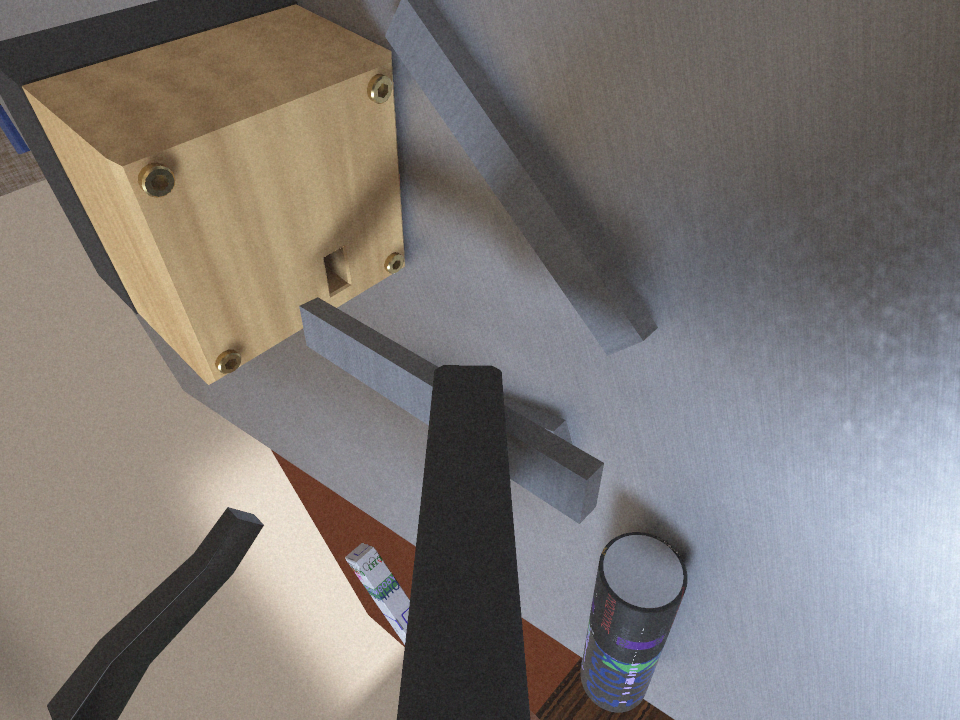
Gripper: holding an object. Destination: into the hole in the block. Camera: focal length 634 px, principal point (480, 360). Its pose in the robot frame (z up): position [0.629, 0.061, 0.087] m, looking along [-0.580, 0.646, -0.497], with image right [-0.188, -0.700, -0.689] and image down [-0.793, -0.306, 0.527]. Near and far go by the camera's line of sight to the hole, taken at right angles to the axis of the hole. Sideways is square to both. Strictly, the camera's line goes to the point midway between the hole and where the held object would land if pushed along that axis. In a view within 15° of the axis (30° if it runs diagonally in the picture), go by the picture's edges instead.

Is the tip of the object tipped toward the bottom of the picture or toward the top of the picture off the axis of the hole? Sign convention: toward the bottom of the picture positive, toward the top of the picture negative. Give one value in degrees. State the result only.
6
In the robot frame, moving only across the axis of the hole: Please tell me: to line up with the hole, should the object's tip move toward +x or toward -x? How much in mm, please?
2.2 mm +x
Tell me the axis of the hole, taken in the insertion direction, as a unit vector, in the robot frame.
[0.31, 0.95, 0.00]
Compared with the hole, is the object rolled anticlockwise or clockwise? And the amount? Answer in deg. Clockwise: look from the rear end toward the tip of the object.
7 deg clockwise
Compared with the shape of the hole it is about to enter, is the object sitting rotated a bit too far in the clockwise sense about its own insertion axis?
Yes
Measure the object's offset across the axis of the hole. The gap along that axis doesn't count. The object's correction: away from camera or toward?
Away from the camera.
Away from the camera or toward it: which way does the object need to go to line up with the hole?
away
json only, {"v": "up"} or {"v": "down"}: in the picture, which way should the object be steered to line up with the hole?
{"v": "up"}
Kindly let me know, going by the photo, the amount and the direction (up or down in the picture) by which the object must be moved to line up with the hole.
Up, 12.9 mm
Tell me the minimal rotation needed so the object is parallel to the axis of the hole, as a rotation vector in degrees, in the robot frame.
[-2, 1, -9]
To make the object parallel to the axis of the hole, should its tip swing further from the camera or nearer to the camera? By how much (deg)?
7 deg nearer
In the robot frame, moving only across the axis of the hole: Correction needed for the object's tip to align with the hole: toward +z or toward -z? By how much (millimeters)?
13.5 mm -z
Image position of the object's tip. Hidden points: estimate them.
(312, 321)
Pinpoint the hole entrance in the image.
(337, 272)
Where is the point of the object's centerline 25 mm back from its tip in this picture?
(384, 366)
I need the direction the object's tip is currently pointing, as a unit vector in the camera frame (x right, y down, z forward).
[-0.75, -0.41, 0.52]
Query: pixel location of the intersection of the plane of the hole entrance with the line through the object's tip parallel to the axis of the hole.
(293, 305)
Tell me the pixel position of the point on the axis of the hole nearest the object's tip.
(357, 286)
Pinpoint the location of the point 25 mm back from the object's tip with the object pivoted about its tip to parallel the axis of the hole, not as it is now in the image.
(383, 381)
